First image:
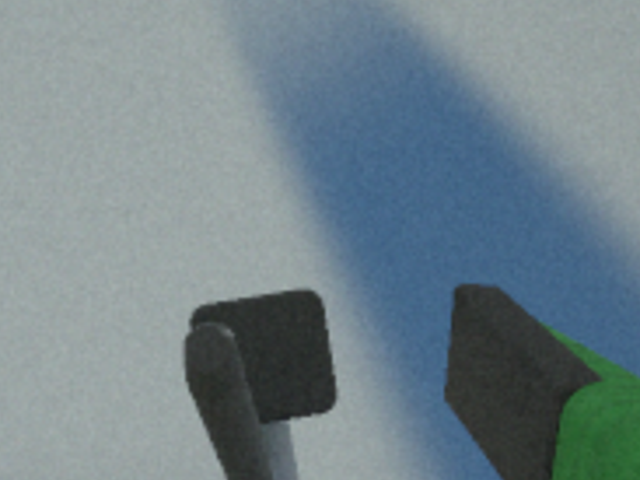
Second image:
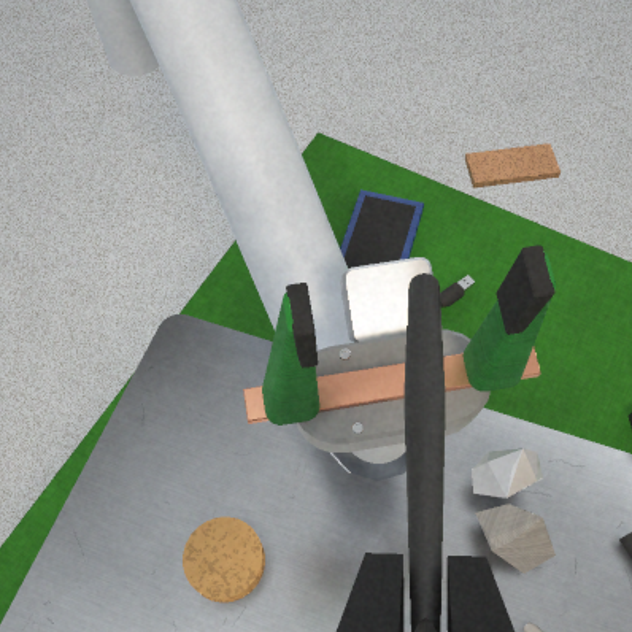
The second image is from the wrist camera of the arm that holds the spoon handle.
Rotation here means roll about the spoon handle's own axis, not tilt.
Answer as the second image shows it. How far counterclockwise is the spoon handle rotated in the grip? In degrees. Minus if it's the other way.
0
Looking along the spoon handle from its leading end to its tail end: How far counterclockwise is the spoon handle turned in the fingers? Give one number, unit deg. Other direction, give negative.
0
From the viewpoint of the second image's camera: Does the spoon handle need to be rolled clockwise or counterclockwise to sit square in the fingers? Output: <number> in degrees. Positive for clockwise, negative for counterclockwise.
0
